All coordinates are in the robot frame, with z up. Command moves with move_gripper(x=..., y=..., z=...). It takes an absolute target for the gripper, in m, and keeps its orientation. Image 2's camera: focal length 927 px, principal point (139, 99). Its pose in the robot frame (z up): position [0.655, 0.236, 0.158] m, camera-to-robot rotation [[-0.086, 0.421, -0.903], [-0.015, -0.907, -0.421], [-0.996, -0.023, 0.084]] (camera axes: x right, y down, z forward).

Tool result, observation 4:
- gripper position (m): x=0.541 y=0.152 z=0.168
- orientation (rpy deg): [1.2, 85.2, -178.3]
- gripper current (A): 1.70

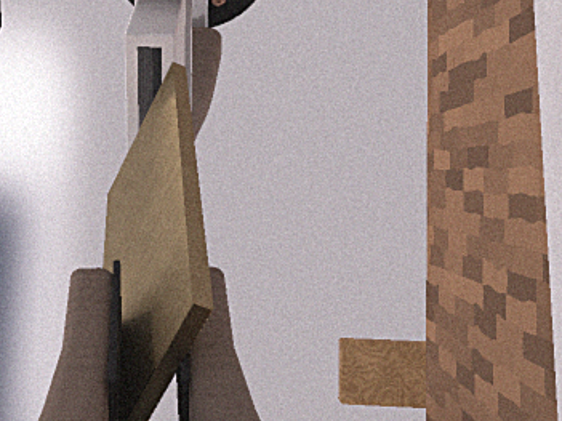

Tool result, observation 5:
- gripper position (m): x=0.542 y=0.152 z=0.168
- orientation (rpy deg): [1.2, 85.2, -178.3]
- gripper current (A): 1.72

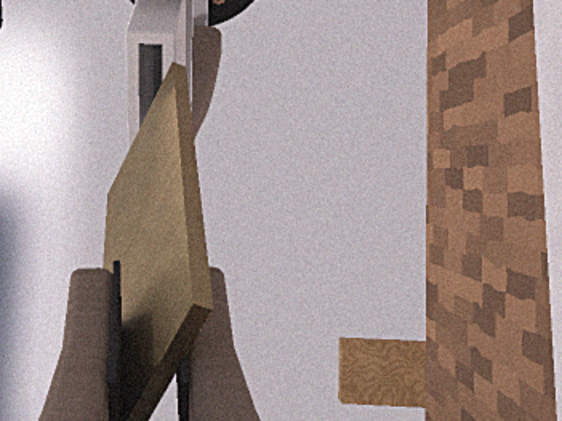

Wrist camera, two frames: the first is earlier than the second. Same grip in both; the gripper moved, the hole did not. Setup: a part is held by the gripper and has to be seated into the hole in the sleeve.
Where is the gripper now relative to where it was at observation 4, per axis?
x=0.001 y=0.000 z=0.000
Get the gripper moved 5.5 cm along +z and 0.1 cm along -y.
move_gripper(x=0.542, y=0.151, z=0.223)
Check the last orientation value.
[1.2, 85.2, -178.3]
